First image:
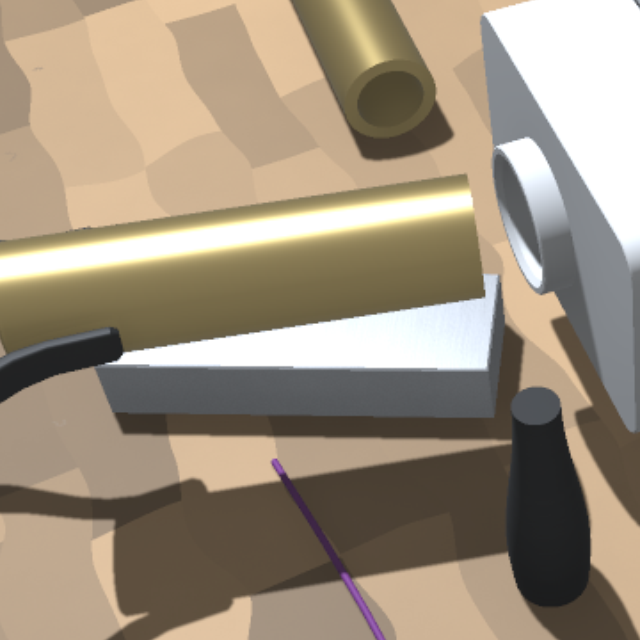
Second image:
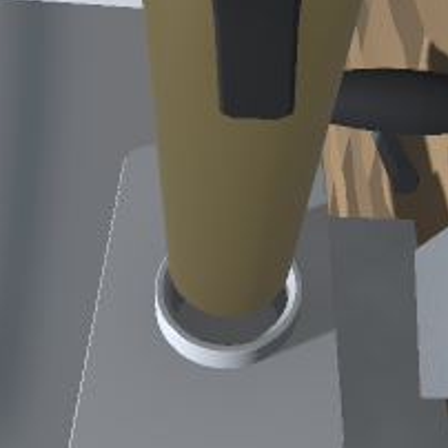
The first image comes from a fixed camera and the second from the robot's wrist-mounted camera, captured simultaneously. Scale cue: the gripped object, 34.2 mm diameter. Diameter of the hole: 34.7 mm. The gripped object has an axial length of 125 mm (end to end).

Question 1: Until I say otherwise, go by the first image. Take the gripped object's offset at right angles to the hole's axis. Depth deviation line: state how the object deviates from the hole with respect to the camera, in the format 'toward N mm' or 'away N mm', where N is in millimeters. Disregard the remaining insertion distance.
toward 1.2 mm

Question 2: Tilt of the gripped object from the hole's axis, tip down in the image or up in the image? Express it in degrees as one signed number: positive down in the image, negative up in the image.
8

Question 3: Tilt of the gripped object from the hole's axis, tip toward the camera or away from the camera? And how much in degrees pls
Toward, 8°

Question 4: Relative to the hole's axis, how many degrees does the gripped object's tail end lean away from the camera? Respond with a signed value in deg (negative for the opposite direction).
8
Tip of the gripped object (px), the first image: (475, 235)
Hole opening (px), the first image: (517, 221)
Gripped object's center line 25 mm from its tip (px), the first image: (384, 249)
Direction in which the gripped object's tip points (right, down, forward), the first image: [0.98, -0.15, 0.09]
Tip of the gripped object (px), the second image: (230, 256)
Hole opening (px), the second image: (230, 284)
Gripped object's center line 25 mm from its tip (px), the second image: (234, 217)
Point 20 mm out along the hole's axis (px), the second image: (233, 243)
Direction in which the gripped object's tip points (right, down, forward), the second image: [-0.15, 0.55, 0.82]
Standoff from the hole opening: 12.5 mm
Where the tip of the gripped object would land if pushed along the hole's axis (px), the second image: (228, 280)
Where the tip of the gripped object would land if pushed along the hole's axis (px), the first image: (518, 222)
